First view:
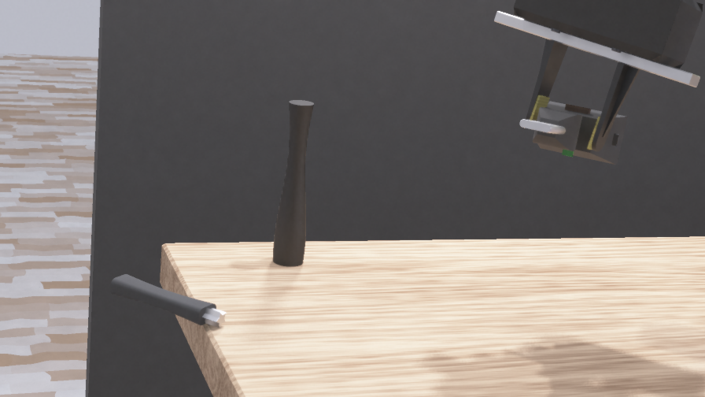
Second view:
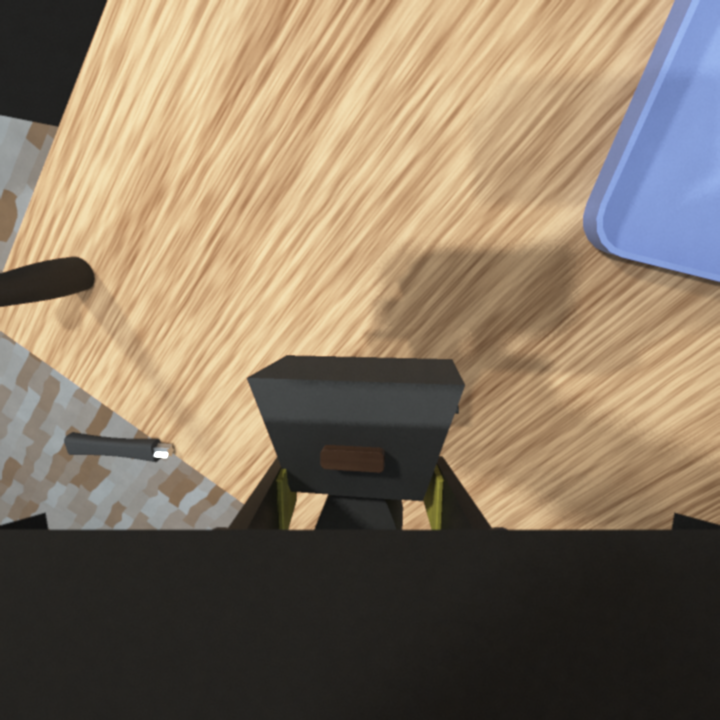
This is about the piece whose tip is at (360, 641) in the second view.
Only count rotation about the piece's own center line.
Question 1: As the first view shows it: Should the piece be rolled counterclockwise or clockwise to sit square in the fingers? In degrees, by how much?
Clockwise, 8 degrees
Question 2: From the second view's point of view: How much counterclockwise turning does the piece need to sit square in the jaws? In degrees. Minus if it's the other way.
8
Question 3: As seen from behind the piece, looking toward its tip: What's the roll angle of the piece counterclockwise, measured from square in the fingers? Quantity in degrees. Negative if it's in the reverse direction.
-8
